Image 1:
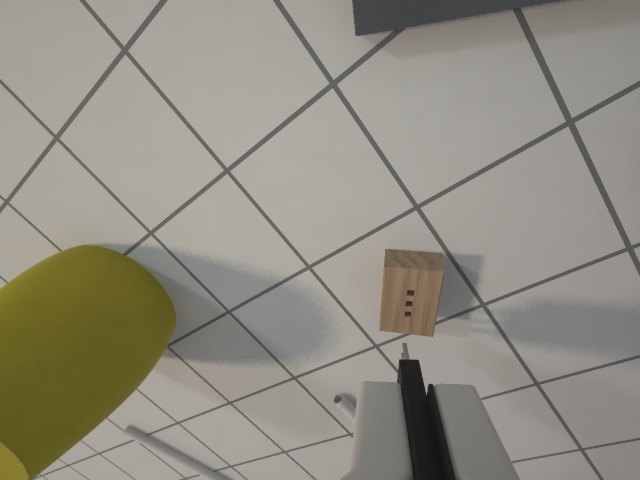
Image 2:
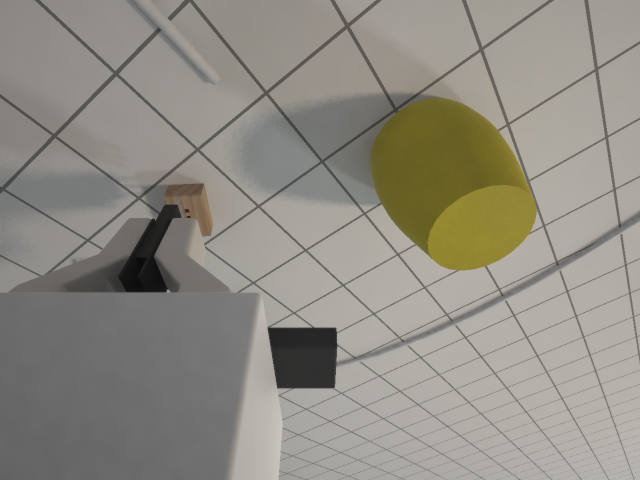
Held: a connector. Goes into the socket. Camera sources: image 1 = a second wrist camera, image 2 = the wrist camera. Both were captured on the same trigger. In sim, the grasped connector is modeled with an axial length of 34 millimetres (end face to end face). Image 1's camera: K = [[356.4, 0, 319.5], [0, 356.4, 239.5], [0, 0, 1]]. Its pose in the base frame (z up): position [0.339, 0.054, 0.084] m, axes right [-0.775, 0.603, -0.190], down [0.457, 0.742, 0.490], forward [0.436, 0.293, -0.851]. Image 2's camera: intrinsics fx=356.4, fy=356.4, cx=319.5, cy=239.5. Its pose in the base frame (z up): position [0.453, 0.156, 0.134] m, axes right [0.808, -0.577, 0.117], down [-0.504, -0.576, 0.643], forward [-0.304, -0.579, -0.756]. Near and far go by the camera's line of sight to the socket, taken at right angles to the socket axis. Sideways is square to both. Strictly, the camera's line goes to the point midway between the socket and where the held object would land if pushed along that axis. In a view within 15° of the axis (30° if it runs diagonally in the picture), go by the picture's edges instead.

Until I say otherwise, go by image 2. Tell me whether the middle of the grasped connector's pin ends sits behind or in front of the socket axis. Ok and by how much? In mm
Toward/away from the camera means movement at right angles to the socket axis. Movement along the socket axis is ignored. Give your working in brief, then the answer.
Image 2: tip at x=181, y=206, socket at x=188, y=217
Image 1: tip at x=403, y=354, socket at x=409, y=304
Let g be the gap along the axis, d the offset away from image 2's camera, and s the offset to the right in image 2
s ≈ -3.8 mm
In image 2 it looks -3.5 mm out along the axis: 0.62 g + 0.79 d + 0.02 s = -3.5
In image 1 it looks 12.6 mm out along the axis: 0.63 g - 0.66 d - 0.41 s = 12.6
Solving: g = 7.1 mm, d = -9.9 mm
Answer: In front, 9.9 mm
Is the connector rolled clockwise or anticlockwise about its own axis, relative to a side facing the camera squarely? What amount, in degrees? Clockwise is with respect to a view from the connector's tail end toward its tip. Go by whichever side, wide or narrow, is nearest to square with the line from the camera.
Anticlockwise, 34°
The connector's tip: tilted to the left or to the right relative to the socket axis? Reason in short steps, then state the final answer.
Tip at x=181, y=206
10 mm back along its center line: x=172, y=222
If it were straight, that would be at x=176, y=222
The difference has a component of 3.1 px to the left
At about 3.0 px/mm, that's 3.1 / 3.0 = 1.0 mm
Its tail end leans asin(1.0 / 10) = 6° that way, so its tip points to the right
Answer: Right
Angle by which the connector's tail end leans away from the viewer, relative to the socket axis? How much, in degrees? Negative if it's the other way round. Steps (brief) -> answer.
Tip at x=181, y=206
10 mm back along its center line: x=172, y=222
If it were straight, that would be at x=176, y=222
The difference has a component of 1.2 px away from the viewer
At about 2.15 px/mm, that's 1.2 / 2.15 = 0.6 mm
Its tail end leans asin(0.6 / 10) = 3° that way, so its tip points toward the viewer
Answer: 3
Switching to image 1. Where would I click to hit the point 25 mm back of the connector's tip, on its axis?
x=419, y=452
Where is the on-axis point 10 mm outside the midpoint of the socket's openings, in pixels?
x=410, y=331
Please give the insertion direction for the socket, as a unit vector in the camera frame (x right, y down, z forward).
[0.19, -0.49, 0.85]
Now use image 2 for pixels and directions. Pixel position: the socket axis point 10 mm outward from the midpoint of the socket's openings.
x=184, y=232
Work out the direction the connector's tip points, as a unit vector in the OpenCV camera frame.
[0.00, -0.65, 0.76]
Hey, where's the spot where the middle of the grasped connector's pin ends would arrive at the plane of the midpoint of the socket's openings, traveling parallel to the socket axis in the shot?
x=184, y=196
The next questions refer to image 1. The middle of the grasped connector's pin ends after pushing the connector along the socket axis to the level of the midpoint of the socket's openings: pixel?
x=403, y=334
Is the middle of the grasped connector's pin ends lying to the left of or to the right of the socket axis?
Left
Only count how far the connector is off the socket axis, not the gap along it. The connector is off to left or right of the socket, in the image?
Left
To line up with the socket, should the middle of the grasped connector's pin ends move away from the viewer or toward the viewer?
Toward
